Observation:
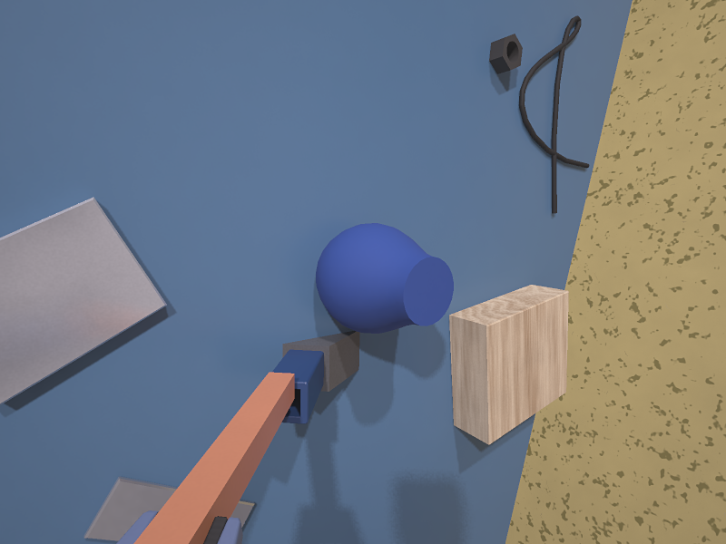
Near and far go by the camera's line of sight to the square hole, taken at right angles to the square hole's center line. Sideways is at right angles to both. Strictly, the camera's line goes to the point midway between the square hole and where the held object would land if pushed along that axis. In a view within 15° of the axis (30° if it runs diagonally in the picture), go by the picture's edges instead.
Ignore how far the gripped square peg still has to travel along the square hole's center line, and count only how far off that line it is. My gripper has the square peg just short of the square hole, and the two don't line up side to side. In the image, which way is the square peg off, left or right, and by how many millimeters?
Left, 4.1 mm
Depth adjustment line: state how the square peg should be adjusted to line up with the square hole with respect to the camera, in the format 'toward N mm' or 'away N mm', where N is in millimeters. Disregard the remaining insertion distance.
away 5.6 mm
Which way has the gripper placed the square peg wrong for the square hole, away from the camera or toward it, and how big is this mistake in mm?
Toward the camera, 5.6 mm.
